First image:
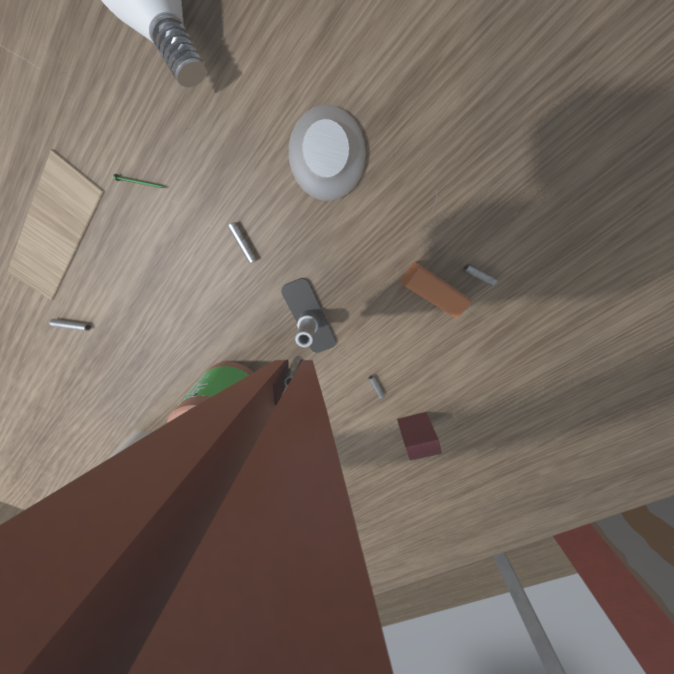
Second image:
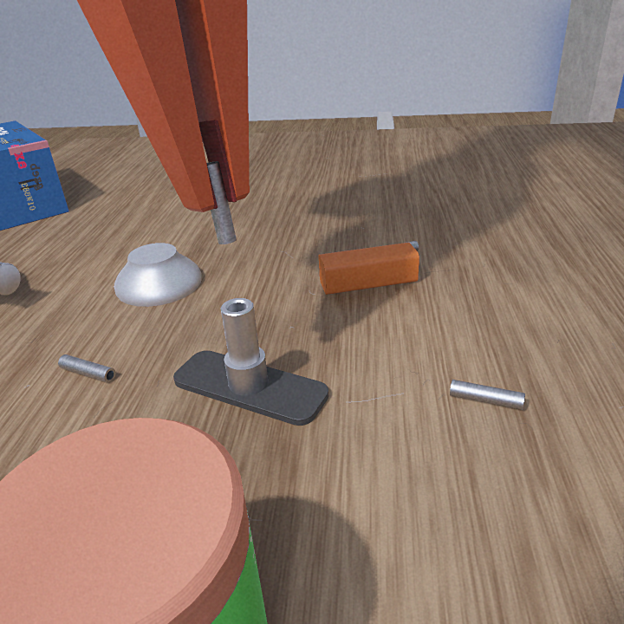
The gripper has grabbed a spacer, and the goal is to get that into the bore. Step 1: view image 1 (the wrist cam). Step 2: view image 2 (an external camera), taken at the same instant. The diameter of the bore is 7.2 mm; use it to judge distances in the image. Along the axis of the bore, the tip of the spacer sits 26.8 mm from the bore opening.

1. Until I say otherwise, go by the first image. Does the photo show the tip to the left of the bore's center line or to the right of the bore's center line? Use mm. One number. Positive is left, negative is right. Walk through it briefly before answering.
Tip at [298, 361], bore at [303, 339]
Gap along the axis ≈ 26.8 mm
Pushed straight in, it lands at [304, 339]
Its miss has a component of 0.1 px right
Scale that way ≈ 1.45 px/mm
Offset = 0.1 / 1.45 = 0.1 mm
=> -0.1

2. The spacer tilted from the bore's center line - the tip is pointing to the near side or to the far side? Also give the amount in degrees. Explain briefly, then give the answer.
Tip at [298, 361]
20 mm back along its center line: [292, 375]
If it were straight, that would be at [292, 382]
The difference has a component of 5.9 px to the near side
At about 1.55 px/mm, that's 5.9 / 1.55 = 3.8 mm
Its rear end leans asin(3.8 / 20) = 11° that way, so its tip points to the far side
=> Far side, 11 degrees
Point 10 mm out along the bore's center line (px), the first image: [301, 347]
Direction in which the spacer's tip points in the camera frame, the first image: [-0.02, -0.28, 0.96]
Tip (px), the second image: [227, 241]
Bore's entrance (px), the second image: [237, 305]
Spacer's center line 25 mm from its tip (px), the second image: [210, 170]
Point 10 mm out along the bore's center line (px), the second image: [233, 282]
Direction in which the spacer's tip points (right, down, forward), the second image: [0.16, 0.91, 0.38]
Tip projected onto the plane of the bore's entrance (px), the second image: [237, 305]

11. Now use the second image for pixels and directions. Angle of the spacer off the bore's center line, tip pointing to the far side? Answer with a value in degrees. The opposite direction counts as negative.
-10

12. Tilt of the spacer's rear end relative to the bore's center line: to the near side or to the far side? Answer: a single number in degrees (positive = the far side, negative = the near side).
10

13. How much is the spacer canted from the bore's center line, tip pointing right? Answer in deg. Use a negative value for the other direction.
5

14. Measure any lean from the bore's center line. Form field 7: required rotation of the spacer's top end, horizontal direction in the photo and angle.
Right, 5°
